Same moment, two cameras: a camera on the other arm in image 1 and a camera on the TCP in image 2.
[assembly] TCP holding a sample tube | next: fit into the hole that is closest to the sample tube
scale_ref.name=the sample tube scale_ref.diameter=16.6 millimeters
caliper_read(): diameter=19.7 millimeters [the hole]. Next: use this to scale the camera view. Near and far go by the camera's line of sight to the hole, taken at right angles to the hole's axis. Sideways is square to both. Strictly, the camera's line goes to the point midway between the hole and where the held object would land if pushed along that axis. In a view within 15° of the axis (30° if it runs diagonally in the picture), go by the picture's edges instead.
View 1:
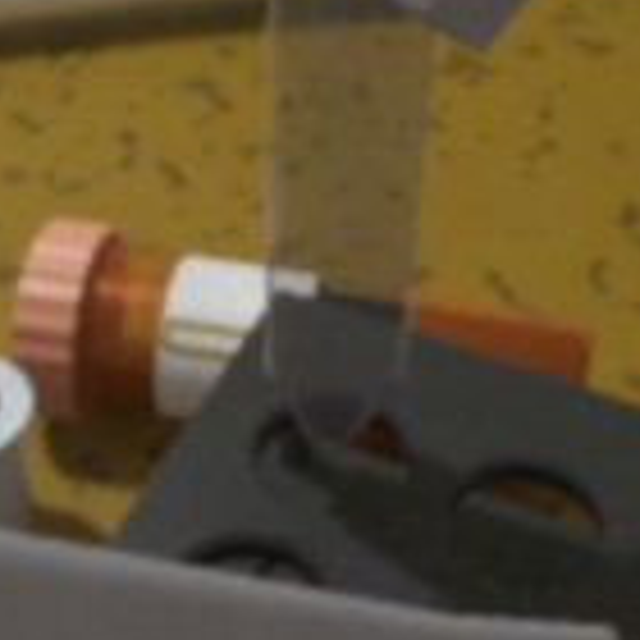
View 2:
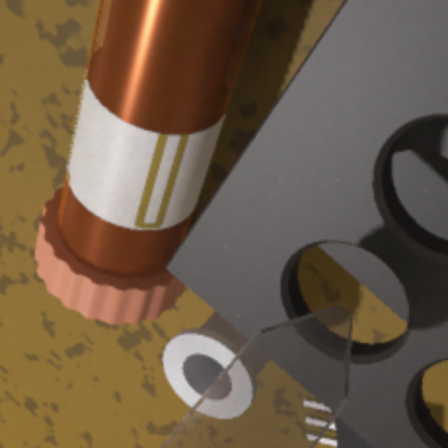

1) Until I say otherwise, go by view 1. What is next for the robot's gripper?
It's lined up and straight, so push it straight in.
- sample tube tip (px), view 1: (330, 443)
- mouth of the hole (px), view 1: (334, 453)
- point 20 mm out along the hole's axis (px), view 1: (340, 339)
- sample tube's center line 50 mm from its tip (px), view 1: (347, 120)
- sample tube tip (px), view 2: (339, 317)
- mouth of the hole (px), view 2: (344, 304)
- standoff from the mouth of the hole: 2.4 mm
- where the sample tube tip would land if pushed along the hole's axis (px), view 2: (346, 308)
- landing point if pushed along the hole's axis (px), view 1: (329, 456)
